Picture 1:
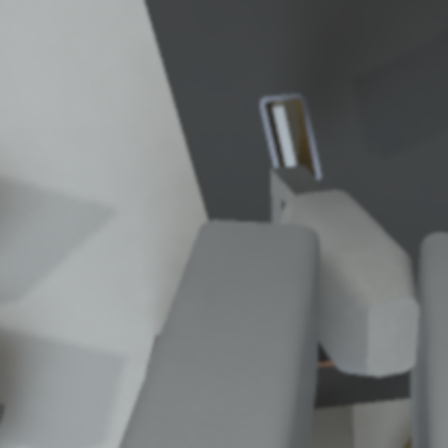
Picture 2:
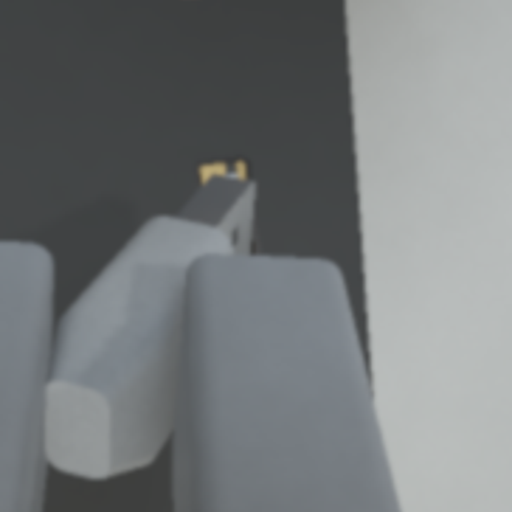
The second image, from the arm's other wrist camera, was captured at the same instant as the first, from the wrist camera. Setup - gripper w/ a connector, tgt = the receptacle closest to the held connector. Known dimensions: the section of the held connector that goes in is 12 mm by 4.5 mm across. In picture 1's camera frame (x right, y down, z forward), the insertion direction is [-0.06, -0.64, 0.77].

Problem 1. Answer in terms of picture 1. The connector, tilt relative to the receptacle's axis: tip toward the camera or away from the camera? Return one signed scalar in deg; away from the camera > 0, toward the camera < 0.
14
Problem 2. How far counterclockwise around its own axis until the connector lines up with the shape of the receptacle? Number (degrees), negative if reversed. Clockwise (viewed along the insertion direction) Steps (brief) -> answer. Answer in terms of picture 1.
Across its tip, its midline runs from (271, 212) to (305, 208)
Matched to the receptacle, that would run from (272, 215) to (304, 205)
So it's rolled about 11° clockwise
So: 11
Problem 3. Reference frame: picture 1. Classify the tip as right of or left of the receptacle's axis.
right
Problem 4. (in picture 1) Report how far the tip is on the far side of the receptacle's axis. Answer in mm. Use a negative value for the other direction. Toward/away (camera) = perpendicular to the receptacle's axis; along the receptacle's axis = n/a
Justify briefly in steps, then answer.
Picture 1: tip at (288, 210), receptacle at (291, 140)
Picture 2: tip at (230, 231), receptacle at (228, 220)
Let g be the gap along the axis, d the offset away from picture 1's camera, and s the offset to the right in picture 1
s ≈ 0.7 mm
In picture 1 it looks 8.8 mm out along the axis: 0.48 g + 0.87 d = 8.8
In picture 2 it looks 1.1 mm out along the axis: 0.29 g - 0.92 d - 0.27 s = 1.1
Solving: g = 13.3 mm, d = 2.8 mm
So: 2.8
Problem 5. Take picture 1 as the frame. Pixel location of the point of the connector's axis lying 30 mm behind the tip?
(370, 310)
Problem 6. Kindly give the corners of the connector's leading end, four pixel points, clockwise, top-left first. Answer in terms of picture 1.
(269, 167), (304, 164), (306, 250), (273, 255)
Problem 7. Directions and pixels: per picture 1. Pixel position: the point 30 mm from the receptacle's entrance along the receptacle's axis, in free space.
(275, 268)
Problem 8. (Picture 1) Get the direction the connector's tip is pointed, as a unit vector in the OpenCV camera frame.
[-0.41, -0.45, 0.79]
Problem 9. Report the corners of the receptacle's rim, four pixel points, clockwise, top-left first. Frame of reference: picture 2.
(199, 166), (245, 161), (256, 271), (212, 276)
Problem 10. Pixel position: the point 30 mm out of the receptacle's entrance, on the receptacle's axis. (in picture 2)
(239, 318)
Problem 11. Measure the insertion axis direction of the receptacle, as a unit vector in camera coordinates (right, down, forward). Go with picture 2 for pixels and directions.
[-0.03, -0.41, 0.91]
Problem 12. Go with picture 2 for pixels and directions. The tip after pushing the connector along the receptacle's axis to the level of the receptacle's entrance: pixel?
(226, 194)
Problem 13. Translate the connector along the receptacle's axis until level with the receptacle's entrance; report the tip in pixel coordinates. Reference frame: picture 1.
(294, 159)
